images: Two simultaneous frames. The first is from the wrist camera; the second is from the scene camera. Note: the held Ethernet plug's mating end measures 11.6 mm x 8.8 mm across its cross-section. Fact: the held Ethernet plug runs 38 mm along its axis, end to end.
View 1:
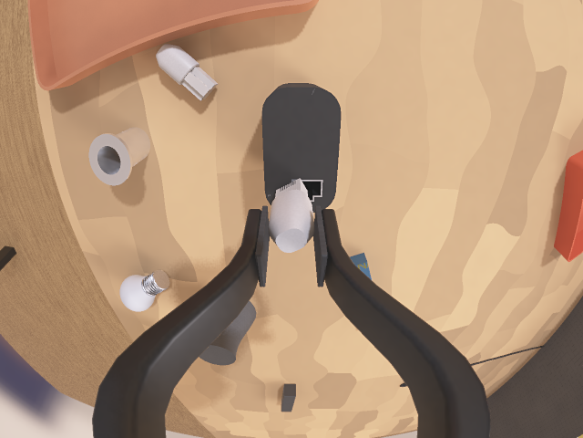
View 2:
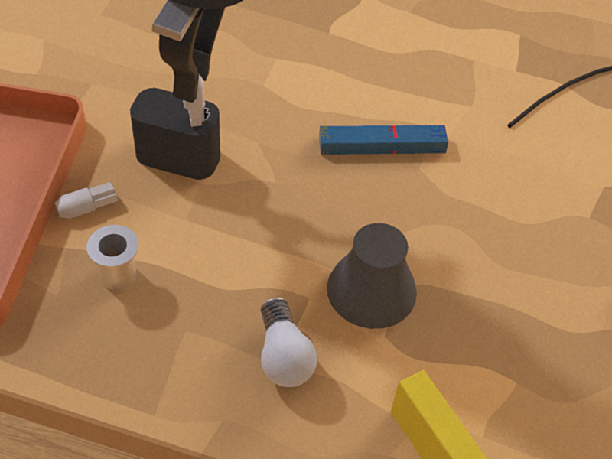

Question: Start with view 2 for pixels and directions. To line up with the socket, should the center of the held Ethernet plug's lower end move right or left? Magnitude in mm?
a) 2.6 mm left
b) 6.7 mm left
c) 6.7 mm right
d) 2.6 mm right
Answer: d
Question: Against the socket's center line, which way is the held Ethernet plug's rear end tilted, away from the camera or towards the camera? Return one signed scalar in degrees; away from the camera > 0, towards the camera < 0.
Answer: 0
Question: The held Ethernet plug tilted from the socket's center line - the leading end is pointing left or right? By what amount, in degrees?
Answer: 1 degree right
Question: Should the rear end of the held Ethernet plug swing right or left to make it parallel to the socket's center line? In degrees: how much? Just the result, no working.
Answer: 1 degree right
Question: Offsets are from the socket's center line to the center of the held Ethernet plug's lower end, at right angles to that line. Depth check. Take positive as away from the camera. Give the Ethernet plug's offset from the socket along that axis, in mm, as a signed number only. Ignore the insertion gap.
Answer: -6.2
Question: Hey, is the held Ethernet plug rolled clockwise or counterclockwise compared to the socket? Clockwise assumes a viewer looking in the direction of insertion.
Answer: counterclockwise
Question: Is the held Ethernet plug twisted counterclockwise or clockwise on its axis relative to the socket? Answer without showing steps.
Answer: counterclockwise
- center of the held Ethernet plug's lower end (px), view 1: (291, 190)
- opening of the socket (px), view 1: (307, 188)
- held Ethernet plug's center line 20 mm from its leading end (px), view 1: (291, 212)
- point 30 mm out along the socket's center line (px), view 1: (311, 225)
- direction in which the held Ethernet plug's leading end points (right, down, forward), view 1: [0.00, -0.51, 0.86]
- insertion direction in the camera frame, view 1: [0.00, -0.52, 0.86]
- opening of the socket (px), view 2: (199, 114)
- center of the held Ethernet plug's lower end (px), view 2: (195, 119)
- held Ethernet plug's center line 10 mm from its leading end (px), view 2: (194, 108)
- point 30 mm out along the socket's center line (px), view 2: (197, 80)
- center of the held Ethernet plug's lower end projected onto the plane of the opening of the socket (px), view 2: (195, 121)
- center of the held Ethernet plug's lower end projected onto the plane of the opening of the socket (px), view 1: (291, 188)
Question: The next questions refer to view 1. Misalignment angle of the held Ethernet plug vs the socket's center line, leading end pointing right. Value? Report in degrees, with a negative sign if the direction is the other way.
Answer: 0
